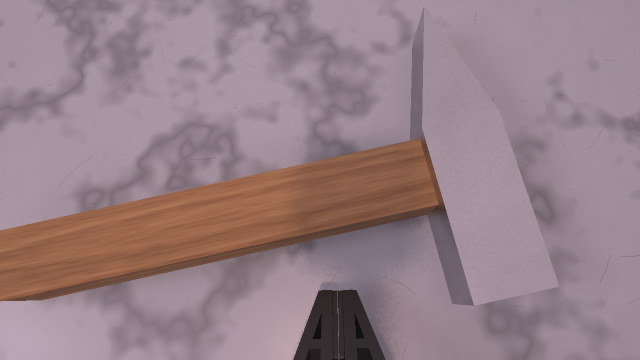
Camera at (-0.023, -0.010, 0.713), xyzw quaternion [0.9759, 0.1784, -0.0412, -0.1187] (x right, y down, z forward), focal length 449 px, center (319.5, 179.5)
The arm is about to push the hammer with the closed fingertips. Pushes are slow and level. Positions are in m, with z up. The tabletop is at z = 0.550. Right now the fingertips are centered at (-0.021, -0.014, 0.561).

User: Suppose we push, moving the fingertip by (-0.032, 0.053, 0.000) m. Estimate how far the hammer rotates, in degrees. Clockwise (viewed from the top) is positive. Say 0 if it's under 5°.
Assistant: 40
